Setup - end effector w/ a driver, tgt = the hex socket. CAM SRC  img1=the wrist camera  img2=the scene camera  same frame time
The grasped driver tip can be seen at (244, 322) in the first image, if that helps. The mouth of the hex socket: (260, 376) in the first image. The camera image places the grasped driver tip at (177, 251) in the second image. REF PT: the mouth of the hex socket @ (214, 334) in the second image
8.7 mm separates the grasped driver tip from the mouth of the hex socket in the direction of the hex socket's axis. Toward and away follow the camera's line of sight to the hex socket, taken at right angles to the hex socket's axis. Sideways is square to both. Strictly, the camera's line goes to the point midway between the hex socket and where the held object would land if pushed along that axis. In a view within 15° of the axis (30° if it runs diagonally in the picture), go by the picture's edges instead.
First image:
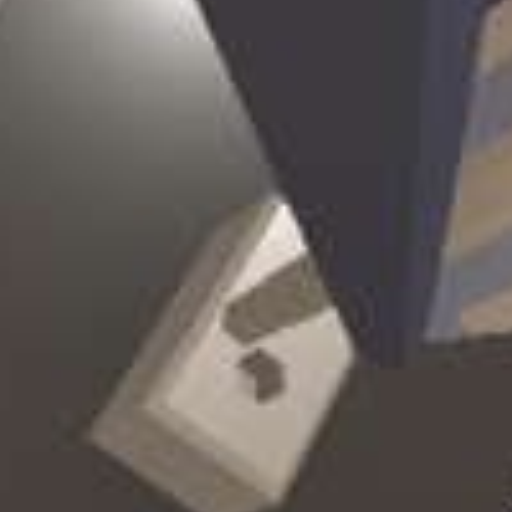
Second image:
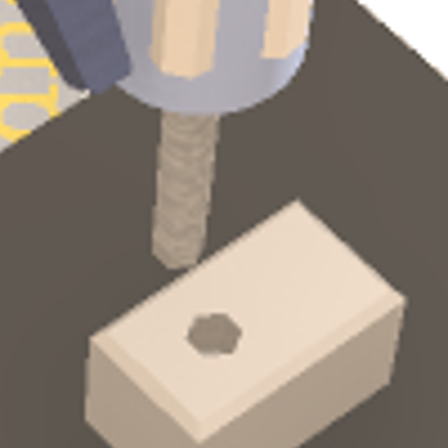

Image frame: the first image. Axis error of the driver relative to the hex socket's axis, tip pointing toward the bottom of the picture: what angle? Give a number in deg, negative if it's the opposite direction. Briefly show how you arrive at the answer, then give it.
Tip at (244, 322)
30 mm back along its center line: (384, 242)
If it were straight, that would be at (384, 242)
The difference has a component of 0.0 px toward the top of the picture
At about 10.52 px/mm, that's 0.0 / 10.52 = 0.0 mm
Its rear end leans asin(0.0 / 30) = 0° that way
Final answer: 0
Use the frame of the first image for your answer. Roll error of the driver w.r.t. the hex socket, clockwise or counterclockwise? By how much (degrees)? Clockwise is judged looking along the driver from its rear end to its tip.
clockwise, 1°
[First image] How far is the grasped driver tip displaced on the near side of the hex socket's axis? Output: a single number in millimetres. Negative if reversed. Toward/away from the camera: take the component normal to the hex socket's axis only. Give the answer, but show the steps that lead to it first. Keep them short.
The first image: tip at (244, 322), hex socket at (260, 376)
The second image: tip at (177, 251), hex socket at (214, 334)
Let g be the gap along the axis, d the offset away from the first image's camera, and s the offset downward in the first image
s ≈ -6.2 mm
In the first image it looks 1.1 mm out along the axis: 0.5 g + 0.87 d + 0.03 s = 1.1
In the second image it looks -5.3 mm across the axis (right is positive): 0.95 d + 0.31 s = -5.3
Solving: g = 8.8 mm, d = -3.6 mm
Final answer: 3.6
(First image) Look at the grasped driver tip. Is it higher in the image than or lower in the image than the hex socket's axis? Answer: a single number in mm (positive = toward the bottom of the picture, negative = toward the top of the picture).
-6.2
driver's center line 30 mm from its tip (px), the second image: (194, 76)
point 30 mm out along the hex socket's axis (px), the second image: (233, 168)
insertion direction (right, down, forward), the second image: [0.00, 0.47, 0.88]
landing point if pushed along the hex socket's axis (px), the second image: (173, 297)
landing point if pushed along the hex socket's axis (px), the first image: (210, 341)
